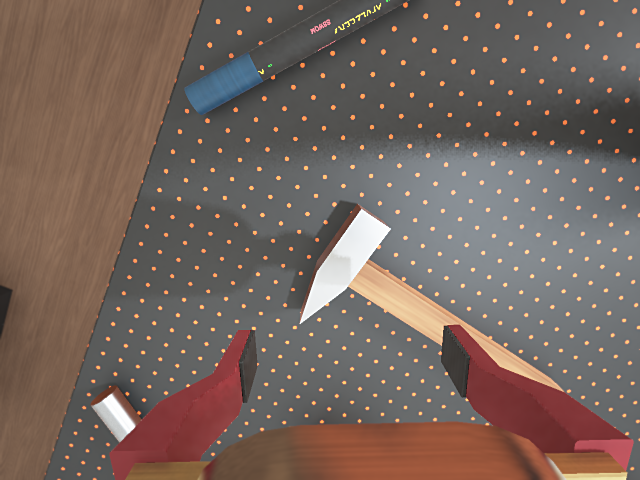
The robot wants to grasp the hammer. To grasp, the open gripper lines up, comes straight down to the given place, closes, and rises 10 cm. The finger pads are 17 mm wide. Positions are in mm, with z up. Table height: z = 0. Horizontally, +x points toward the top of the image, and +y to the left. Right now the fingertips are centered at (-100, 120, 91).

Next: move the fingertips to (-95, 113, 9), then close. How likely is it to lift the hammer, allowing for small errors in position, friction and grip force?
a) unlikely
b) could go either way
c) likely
c

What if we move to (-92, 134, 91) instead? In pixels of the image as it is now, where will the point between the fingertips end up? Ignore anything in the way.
(314, 328)

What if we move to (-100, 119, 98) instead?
(352, 356)

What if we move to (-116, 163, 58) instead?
(258, 336)

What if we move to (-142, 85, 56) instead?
(407, 378)

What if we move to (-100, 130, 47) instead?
(323, 299)

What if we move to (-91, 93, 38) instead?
(390, 277)

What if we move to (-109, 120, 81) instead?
(346, 352)

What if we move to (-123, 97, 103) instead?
(409, 413)
